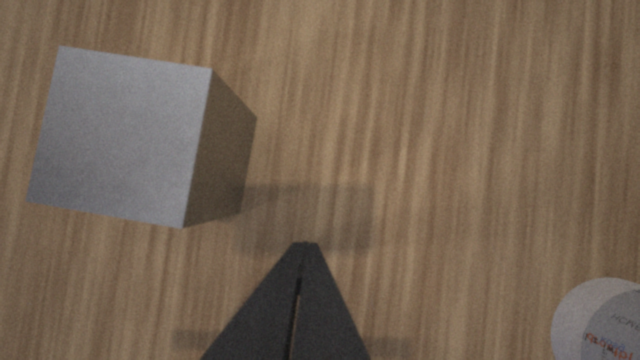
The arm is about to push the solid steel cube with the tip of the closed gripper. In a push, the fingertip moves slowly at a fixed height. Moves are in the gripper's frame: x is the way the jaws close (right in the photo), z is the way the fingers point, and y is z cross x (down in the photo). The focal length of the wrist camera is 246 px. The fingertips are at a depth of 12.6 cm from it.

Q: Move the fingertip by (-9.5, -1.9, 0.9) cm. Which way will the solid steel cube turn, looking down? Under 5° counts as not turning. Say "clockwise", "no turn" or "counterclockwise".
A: no turn
